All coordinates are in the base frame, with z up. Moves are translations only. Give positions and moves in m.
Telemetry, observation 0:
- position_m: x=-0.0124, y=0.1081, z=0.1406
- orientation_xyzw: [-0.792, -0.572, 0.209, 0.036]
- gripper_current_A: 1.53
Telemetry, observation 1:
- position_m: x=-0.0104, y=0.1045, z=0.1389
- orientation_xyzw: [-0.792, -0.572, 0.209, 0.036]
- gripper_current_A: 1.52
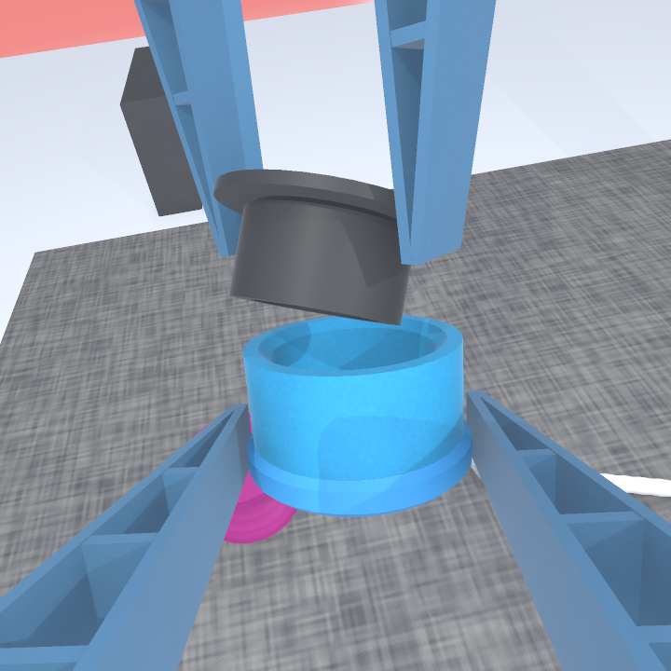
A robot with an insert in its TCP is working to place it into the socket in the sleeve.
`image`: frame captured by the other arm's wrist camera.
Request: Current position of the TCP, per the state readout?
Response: x=-0.0104, y=0.1045, z=0.1389
